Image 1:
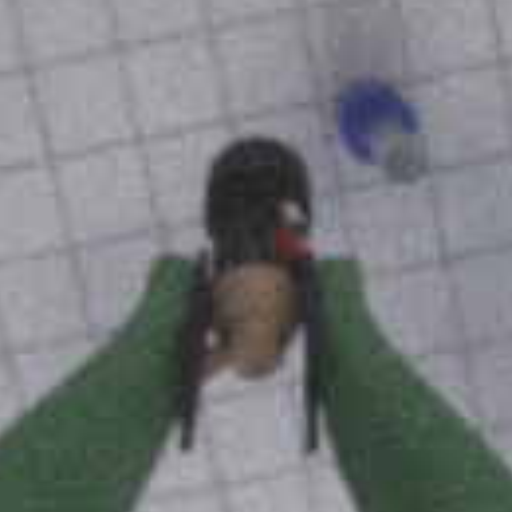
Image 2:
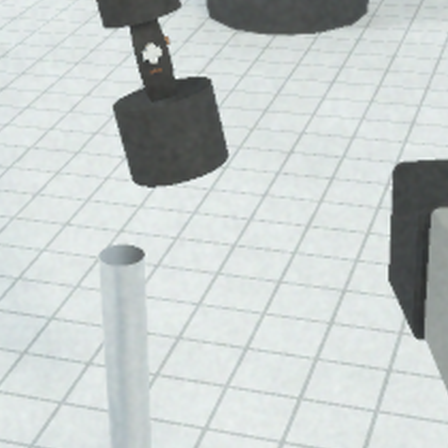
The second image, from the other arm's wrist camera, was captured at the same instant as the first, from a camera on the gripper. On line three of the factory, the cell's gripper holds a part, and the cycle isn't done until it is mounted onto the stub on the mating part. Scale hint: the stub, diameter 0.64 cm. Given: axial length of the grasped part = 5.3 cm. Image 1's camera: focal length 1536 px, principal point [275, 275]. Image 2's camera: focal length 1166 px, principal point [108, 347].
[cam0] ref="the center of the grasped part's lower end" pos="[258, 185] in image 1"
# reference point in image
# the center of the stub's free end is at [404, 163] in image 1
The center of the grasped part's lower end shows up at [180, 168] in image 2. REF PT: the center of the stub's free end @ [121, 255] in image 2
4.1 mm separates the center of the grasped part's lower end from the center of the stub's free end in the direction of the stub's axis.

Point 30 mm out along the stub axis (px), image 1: [422, 189]
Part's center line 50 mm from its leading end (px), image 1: [255, 347]
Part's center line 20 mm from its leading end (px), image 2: [147, 37]
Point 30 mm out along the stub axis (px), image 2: [111, 40]
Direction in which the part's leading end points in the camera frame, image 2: [0.26, 0.88, 0.40]
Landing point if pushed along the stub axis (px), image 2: [181, 193]
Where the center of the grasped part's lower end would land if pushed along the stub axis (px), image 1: [258, 181]
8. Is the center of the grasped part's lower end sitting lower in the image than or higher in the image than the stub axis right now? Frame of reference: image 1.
Lower
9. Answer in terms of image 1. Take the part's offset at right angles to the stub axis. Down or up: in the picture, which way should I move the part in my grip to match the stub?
up
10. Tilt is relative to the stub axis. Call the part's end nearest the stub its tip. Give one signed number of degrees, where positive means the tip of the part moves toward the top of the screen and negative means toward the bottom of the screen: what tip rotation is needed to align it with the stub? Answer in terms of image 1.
-14
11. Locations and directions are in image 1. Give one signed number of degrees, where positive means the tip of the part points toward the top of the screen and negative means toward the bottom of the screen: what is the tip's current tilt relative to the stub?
14
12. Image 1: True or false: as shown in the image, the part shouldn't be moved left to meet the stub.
True
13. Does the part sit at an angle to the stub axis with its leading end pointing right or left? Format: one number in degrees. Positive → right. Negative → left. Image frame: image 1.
-1
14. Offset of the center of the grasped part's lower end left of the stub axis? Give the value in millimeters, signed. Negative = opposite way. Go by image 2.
-8.9
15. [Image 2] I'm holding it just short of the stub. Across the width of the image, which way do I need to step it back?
To the left.
